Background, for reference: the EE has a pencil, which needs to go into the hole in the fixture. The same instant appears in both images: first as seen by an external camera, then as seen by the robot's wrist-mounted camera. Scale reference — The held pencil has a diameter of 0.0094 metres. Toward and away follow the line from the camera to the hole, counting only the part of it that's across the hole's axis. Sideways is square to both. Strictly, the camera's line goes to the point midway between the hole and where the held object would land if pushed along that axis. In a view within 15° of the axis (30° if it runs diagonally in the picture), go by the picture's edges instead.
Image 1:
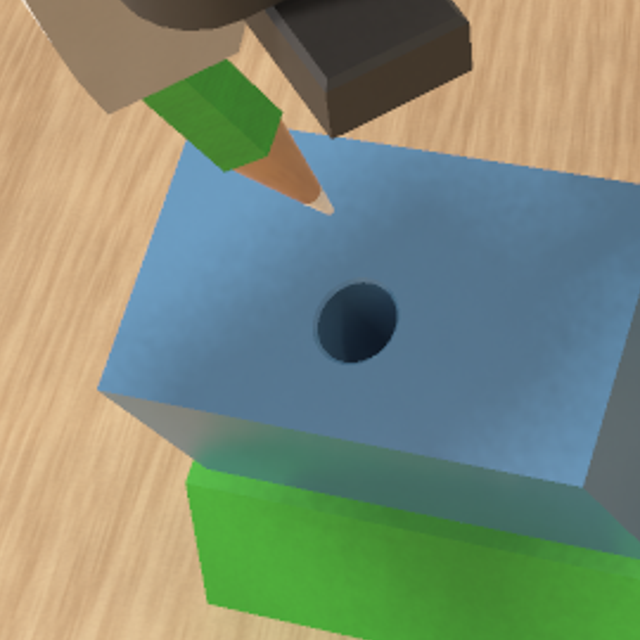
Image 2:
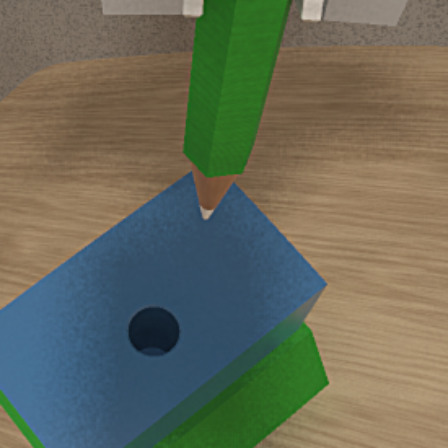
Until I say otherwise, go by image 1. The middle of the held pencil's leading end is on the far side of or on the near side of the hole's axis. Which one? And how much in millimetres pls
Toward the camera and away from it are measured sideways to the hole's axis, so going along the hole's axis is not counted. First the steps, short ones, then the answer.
Image 1: leading end at (329, 210), hole at (355, 321)
Image 2: leading end at (205, 216), hole at (154, 330)
Let g be the gap along the axis, d the offset away from image 1's camera, and s the offset downward in image 1
s ≈ -6.7 mm
In image 1 it looks 9.8 mm out along the axis: 0.51 g + 0.86 d + 0.02 s = 9.8
In image 2 it looks 7.0 mm across the axis (right is positive): -0.98 d + 0.21 s = 7.0
Solving: g = 33.9 mm, d = -8.6 mm
=> 8.6 mm to the near side

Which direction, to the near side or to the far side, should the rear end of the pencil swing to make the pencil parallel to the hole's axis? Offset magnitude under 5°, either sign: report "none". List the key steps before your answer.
If it were straight, the pencil would be seen about 33° from end-on
It's seen about 33° from end-on
Its rear end leans 33 - 33 = 0°
=> none
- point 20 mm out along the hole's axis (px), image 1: (286, 257)
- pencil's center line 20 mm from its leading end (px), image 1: (247, 135)
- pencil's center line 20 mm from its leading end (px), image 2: (217, 154)
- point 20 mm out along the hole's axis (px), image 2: (155, 295)
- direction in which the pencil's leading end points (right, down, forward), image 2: [0.00, 0.23, 0.97]
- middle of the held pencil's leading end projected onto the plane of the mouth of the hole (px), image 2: (192, 291)
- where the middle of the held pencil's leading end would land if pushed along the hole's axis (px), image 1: (443, 323)

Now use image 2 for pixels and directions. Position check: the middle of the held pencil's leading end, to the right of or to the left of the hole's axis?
right

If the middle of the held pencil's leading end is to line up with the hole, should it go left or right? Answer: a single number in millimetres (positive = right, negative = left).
-6.4
